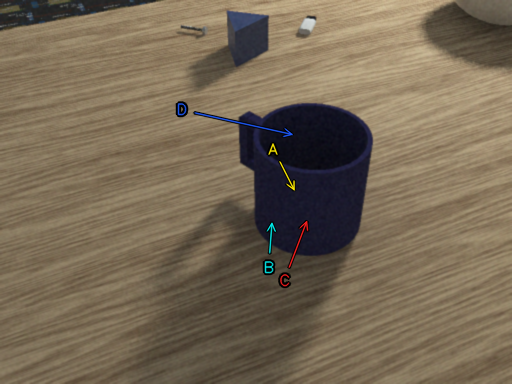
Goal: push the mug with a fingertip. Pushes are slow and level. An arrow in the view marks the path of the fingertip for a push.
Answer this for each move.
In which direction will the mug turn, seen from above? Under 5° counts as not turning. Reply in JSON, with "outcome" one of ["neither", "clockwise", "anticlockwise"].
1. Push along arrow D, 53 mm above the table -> {"outcome": "clockwise"}
